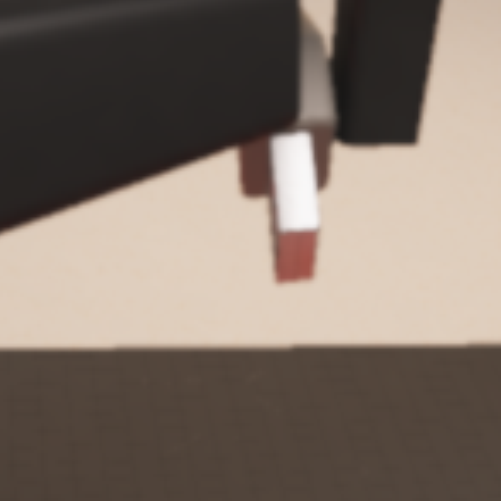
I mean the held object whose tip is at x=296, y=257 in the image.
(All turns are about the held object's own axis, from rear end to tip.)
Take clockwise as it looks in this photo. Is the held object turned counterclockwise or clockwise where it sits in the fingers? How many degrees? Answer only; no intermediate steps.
12° counterclockwise
